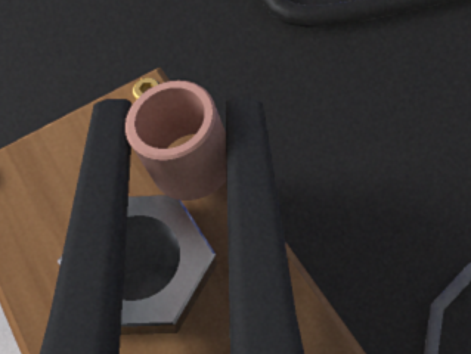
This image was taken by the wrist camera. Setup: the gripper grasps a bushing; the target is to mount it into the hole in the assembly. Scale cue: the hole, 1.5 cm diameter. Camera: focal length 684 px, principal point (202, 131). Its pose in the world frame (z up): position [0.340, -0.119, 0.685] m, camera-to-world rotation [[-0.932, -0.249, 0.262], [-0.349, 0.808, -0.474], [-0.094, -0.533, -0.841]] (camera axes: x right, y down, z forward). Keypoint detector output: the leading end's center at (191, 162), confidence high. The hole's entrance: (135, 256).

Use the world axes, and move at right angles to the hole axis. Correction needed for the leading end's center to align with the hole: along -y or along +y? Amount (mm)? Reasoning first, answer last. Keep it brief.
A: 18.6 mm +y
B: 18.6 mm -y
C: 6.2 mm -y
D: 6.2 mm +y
Move right ≈ -14.0 mm, along [-0.79, -0.62, 0.00]
Move to the far side ≈ -12.6 mm, along [0.62, -0.79, 0.00]
y: -14.0 × -0.62 + -12.6 × -0.79 = 18.6 mm
Answer: A

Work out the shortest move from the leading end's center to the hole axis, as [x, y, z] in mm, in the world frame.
[3.2, 18.5, 0.0]

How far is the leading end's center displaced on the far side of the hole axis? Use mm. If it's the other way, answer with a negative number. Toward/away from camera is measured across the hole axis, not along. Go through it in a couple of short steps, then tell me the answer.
Leading end at (191, 162), hole at (135, 256)
Gap along the axis ≈ 2.2 mm
Pushed straight in, it lands at (193, 168)
Its miss has a component of 65.6 px to the far side
Scale that way ≈ 5.22 px/mm
Offset = 65.6 / 5.22 = 12.6 mm
Answer: 12.6

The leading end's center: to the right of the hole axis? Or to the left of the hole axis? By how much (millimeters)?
right, 14.0 mm

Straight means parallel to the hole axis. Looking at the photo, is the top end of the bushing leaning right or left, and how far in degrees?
Left, 8°

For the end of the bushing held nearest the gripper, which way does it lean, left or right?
left

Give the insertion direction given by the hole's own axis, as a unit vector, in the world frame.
[0.00, 0.00, -1.00]
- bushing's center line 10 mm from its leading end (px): (176, 132)
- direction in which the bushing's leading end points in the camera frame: [0.23, 0.52, 0.82]
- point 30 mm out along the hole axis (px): (94, 168)
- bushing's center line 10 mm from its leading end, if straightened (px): (185, 131)
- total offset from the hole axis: 18.8 mm
